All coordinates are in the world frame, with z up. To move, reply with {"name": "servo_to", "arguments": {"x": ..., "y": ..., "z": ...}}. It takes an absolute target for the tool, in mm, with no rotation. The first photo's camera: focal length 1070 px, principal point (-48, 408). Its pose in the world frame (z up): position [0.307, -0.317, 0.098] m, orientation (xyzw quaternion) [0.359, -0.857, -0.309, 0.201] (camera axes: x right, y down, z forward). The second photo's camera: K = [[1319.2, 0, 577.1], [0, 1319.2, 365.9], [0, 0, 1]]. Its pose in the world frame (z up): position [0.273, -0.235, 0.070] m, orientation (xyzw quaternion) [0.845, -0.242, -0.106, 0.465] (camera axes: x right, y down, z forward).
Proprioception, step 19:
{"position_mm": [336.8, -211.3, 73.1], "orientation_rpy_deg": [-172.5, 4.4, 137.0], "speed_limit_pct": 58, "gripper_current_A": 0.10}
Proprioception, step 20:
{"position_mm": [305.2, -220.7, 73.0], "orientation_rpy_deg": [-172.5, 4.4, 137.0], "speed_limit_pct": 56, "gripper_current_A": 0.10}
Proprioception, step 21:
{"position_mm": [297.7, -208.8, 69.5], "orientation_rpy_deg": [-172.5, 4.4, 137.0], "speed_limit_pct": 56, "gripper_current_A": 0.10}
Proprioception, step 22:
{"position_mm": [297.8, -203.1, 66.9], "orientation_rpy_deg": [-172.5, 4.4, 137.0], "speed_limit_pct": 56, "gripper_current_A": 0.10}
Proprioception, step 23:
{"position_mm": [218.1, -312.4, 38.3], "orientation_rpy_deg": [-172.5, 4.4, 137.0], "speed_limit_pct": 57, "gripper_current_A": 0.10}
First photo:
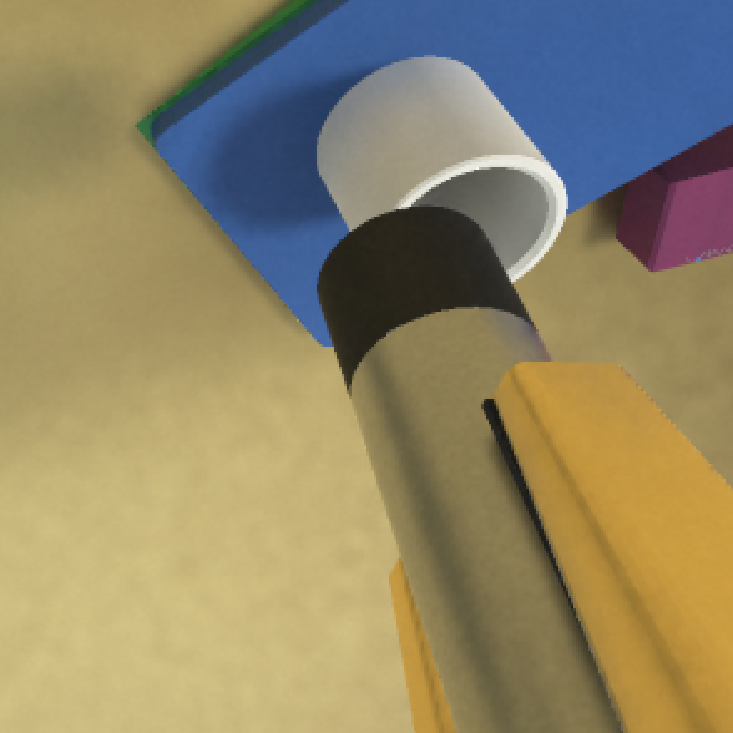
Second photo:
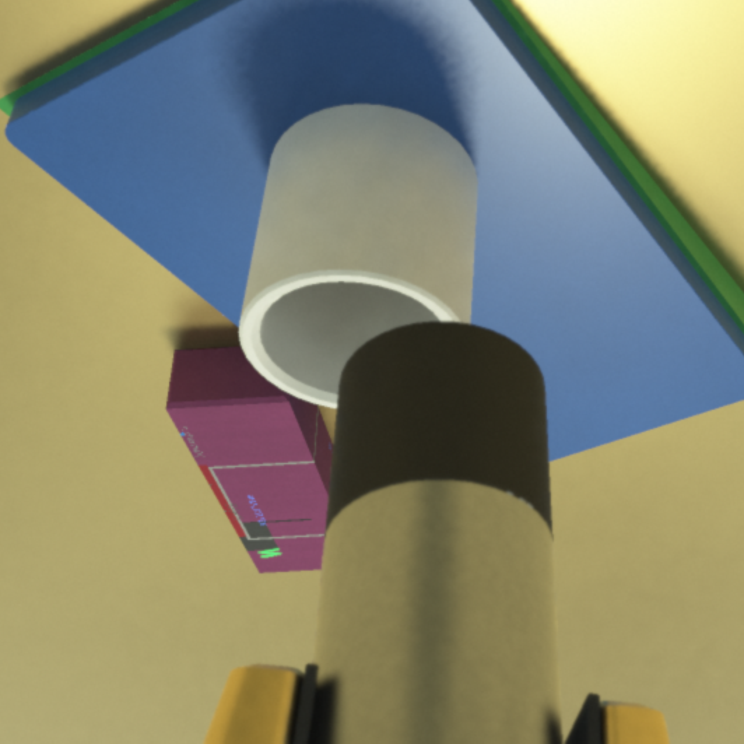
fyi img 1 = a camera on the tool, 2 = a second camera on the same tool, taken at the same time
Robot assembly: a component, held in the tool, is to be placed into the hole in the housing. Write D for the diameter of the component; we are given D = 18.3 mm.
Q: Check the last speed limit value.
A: 57%

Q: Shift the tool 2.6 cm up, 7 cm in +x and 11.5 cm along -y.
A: {"name": "servo_to", "arguments": {"x": 288.1, "y": -427.4, "z": 64.3}}
